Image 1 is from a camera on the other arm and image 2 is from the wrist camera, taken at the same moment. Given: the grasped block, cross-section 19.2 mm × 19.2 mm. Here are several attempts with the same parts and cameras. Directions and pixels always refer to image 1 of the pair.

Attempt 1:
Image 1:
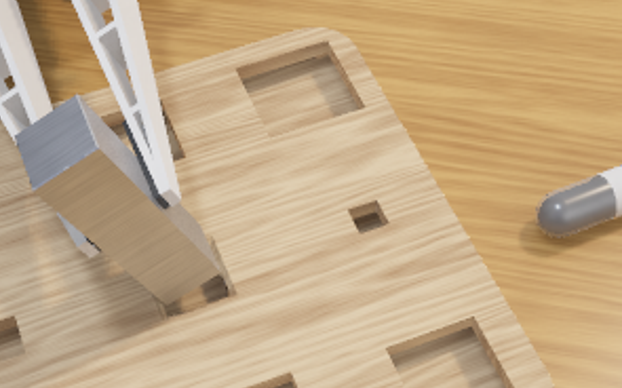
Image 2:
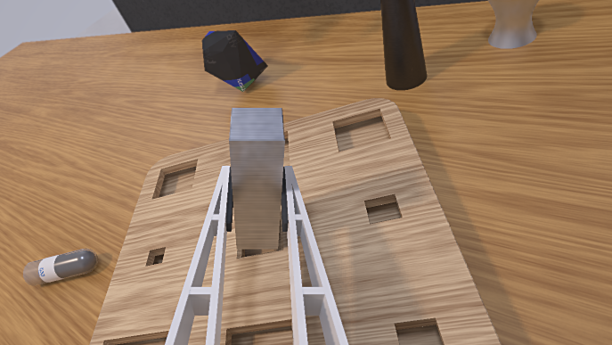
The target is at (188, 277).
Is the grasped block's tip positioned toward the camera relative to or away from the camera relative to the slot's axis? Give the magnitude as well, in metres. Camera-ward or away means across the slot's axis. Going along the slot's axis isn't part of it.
0.002 m away
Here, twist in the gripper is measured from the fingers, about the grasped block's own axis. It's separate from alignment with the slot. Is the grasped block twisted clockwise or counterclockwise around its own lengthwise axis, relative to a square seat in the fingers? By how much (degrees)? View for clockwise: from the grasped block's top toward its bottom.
0 degrees
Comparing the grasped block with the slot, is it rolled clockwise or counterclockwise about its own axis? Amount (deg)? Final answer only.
1 degree counterclockwise
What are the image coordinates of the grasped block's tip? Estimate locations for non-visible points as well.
(184, 265)
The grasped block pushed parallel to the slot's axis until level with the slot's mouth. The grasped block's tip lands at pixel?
(186, 273)

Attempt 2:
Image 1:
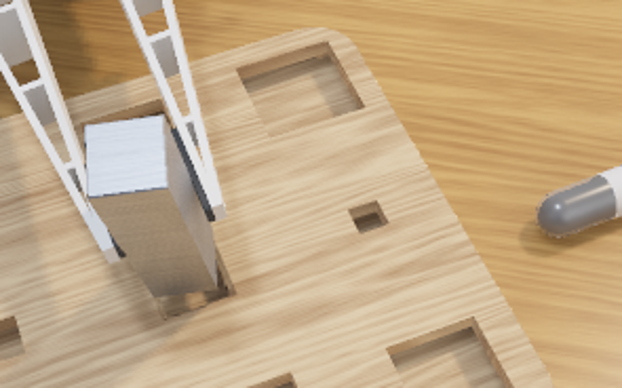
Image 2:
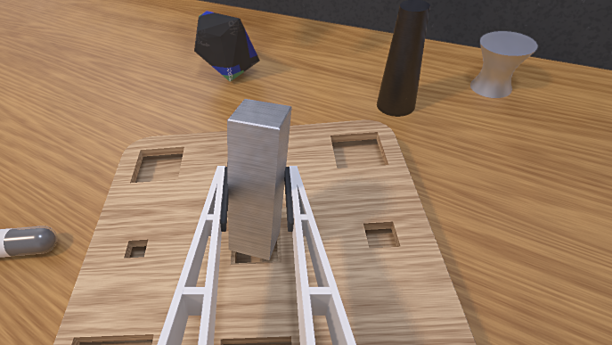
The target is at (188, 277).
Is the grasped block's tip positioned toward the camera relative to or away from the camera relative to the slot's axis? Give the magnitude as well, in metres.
0.002 m away
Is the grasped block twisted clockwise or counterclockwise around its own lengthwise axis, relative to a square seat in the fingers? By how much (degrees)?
17 degrees clockwise
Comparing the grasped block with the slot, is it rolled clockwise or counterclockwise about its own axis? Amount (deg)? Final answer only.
16 degrees clockwise
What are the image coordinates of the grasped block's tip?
(184, 264)
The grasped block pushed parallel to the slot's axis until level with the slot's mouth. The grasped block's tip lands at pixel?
(186, 271)

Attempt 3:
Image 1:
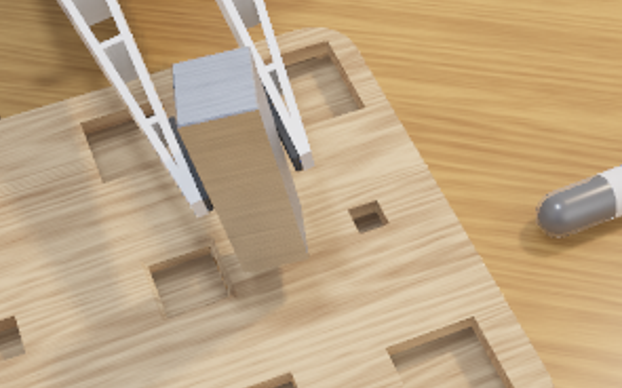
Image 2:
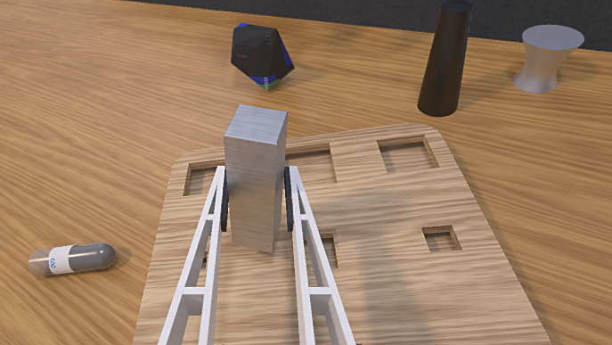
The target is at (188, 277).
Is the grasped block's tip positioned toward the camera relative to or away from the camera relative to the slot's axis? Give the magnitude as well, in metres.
0.000 m
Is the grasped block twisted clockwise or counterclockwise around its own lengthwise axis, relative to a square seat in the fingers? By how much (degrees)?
14 degrees clockwise
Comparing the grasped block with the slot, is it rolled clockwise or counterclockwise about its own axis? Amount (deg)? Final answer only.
14 degrees clockwise
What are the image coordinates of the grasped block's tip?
(273, 239)
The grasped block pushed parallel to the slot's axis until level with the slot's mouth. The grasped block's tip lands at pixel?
(275, 262)

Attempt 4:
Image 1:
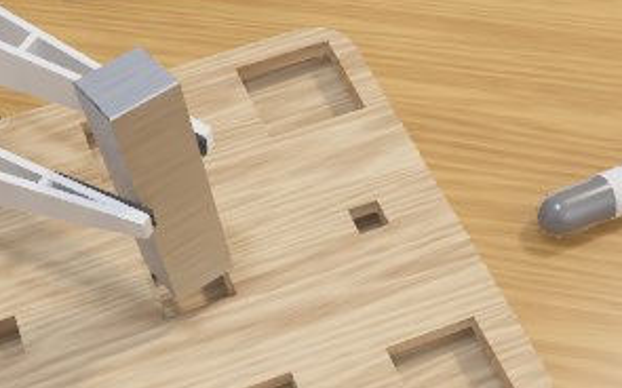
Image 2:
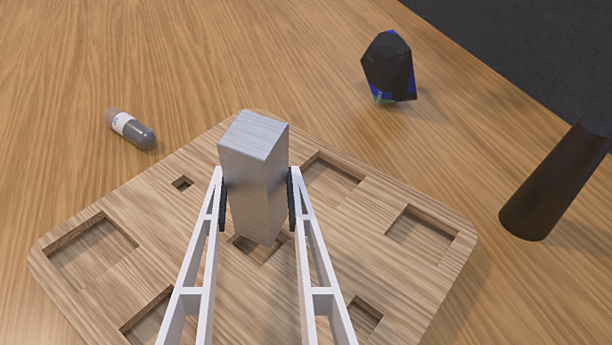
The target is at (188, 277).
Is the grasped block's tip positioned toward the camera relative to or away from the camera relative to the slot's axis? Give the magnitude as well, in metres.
0.003 m toward
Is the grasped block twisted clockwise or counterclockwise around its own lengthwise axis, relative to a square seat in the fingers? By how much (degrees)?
27 degrees clockwise
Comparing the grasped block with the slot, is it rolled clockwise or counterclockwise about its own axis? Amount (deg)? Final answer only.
14 degrees counterclockwise
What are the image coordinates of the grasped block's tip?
(189, 266)
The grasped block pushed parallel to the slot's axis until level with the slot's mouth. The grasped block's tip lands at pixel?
(193, 283)

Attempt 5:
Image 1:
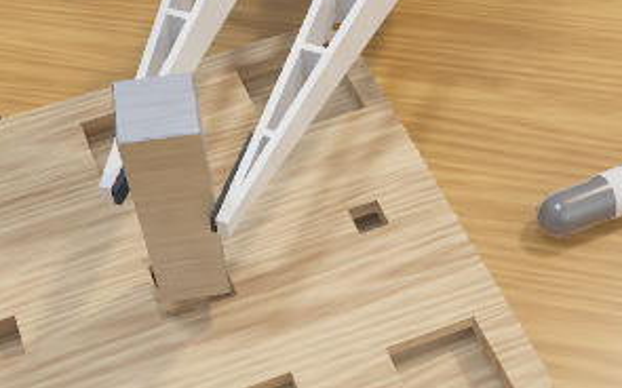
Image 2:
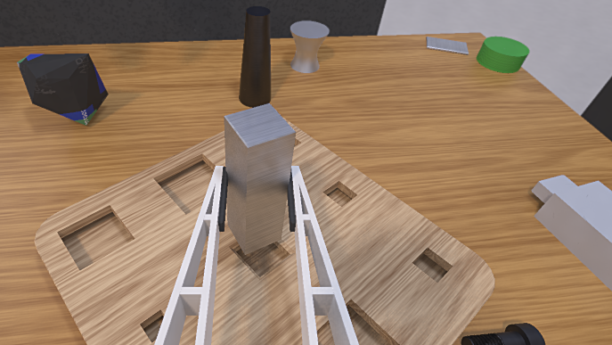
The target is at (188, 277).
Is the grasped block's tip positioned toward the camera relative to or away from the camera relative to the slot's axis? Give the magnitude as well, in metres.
0.005 m toward
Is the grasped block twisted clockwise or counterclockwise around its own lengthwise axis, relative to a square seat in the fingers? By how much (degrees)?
28 degrees counterclockwise
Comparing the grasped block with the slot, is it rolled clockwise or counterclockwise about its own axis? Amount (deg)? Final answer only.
13 degrees clockwise
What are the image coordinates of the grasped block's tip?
(193, 271)
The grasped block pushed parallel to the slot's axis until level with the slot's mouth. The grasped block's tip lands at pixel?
(197, 289)
